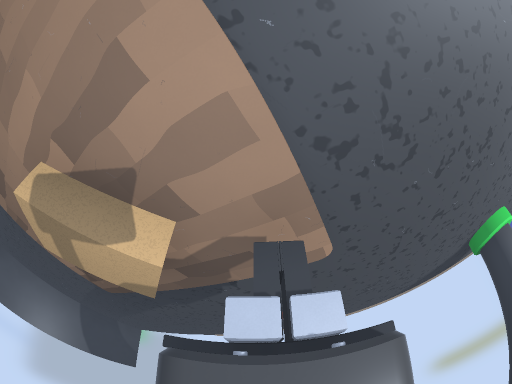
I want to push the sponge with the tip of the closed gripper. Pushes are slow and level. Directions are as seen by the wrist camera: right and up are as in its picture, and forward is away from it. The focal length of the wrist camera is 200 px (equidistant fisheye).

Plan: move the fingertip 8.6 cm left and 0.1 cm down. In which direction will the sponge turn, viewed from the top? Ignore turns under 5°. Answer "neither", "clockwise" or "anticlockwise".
neither
